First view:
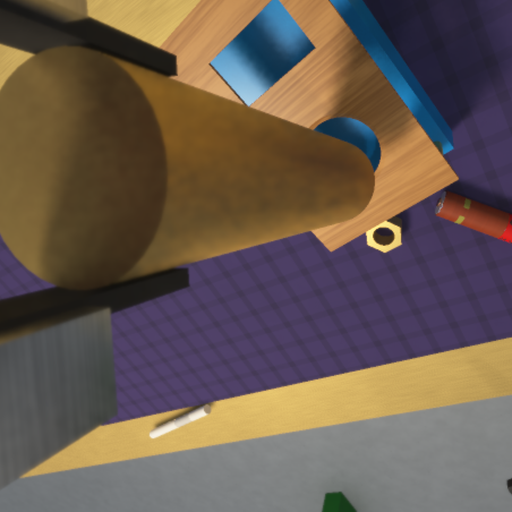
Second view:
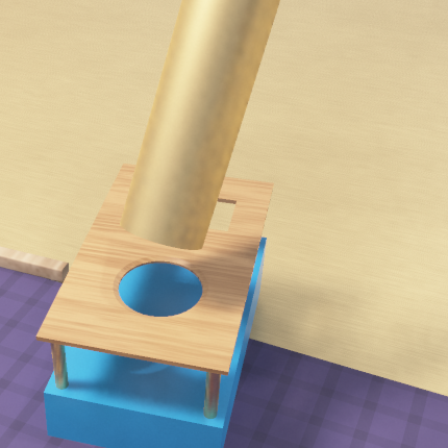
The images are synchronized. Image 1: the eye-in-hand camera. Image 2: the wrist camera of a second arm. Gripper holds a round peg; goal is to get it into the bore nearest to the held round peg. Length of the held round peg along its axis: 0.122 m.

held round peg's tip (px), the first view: (334, 182)
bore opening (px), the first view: (342, 154)
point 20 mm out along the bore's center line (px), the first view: (336, 177)
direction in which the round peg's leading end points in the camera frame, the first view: [0.34, -0.11, 0.93]
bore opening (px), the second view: (160, 286)
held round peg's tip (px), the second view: (161, 235)
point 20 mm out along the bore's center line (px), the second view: (161, 244)
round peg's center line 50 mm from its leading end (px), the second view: (202, 94)
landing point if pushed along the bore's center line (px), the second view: (160, 285)
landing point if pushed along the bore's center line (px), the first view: (342, 154)

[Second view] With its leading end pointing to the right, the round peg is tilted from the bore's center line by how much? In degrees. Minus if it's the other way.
-16

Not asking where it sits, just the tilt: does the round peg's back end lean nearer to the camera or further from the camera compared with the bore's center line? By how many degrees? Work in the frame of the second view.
further, 26°

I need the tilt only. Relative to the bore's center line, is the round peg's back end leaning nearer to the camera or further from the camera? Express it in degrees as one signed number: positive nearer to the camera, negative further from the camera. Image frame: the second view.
-26
